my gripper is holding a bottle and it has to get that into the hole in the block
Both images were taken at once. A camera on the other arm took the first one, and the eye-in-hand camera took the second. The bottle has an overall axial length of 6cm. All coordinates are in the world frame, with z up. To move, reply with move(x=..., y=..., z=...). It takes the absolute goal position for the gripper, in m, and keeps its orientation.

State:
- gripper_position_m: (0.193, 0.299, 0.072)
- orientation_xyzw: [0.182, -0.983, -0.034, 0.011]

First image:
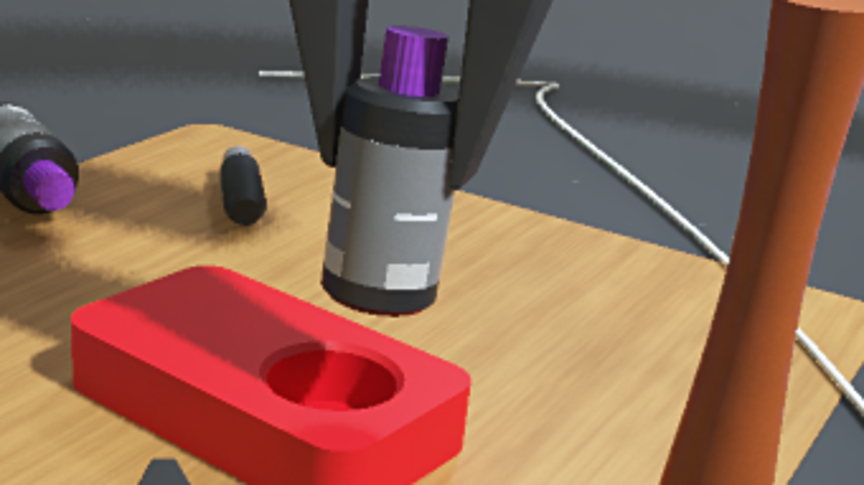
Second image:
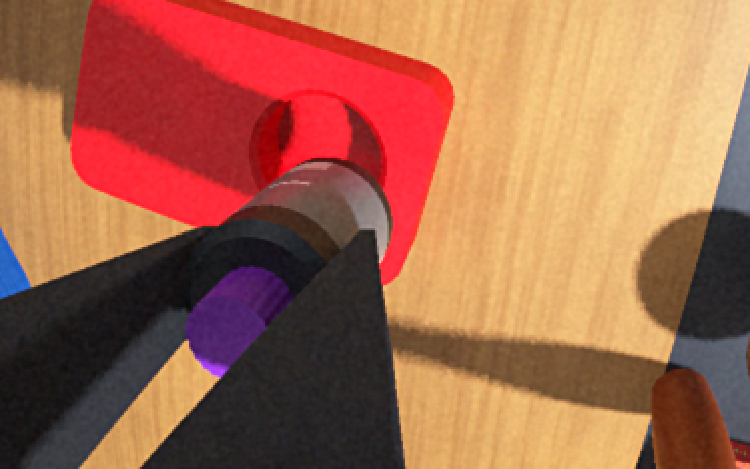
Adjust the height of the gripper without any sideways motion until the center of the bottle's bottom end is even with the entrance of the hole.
move(x=0.193, y=0.299, z=0.048)
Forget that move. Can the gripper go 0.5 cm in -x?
move(x=0.188, y=0.299, z=0.072)
